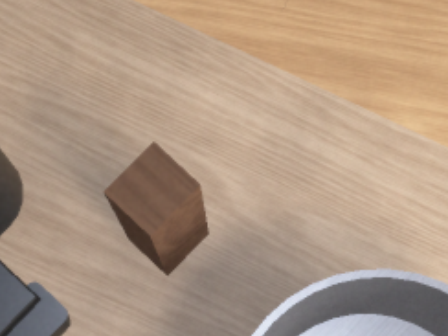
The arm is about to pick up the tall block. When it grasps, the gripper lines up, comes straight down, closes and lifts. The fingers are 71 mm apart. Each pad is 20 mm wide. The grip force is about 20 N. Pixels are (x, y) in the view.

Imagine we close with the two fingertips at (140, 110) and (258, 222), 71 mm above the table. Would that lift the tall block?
No.
